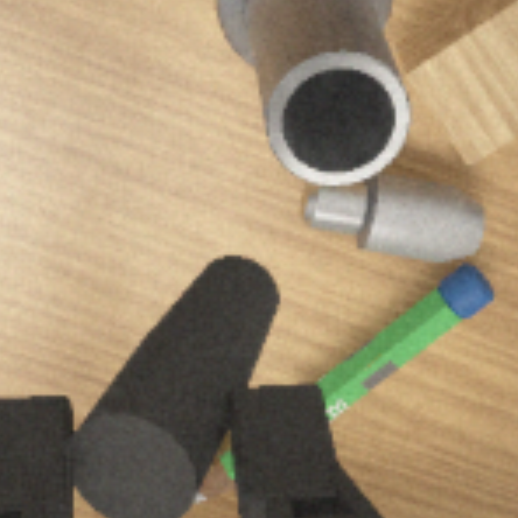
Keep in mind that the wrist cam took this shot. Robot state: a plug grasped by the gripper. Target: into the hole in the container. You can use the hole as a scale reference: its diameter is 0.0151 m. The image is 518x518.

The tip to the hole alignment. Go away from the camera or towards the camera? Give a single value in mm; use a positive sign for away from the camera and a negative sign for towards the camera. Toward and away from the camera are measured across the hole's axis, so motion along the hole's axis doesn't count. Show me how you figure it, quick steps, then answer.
Tip at [238, 293], hole at [338, 121]
Gap along the axis ≈ 9.4 mm
Pushed straight in, it lands at [234, 260]
Its miss has a component of 116.7 px away from the camera
Scale that way ≈ 6.58 px/mm
Offset = 116.7 / 6.58 = 17.7 mm
Final answer: -17.7

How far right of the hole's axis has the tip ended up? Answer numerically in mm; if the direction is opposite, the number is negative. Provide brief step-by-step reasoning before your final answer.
Tip at [238, 293], hole at [338, 121]
Gap along the axis ≈ 9.4 mm
Pushed straight in, it lands at [234, 260]
Its miss has a component of 126.5 px left
Scale that way ≈ 7.38 px/mm
Offset = 126.5 / 7.38 = 17.1 mm
Final answer: -17.1

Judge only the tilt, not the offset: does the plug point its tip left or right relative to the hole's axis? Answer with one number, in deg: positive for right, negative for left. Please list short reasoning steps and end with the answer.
Tip at [238, 293]
30 mm back along its center line: [167, 410]
If it were straight, that would be at [251, 420]
The difference has a component of 81.2 px left
At about 8.48 px/mm, that's 81.2 / 8.48 = 9.6 mm
Its rear end leans asin(9.6 / 30) = 19° that way, so its tip points right
Final answer: +19

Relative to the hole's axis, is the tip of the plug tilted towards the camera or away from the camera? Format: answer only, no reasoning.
Away

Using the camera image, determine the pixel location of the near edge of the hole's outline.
[330, 69]

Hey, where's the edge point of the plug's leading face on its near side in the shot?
[231, 255]

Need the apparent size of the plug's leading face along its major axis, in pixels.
85

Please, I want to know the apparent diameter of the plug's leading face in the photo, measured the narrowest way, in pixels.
71

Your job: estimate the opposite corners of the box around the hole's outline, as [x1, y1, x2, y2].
[281, 68, 395, 173]

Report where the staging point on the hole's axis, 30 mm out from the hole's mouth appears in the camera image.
[367, 224]

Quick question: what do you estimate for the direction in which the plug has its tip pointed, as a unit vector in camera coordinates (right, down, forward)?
[0.33, -0.47, 0.82]

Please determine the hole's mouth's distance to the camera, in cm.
20.3 cm
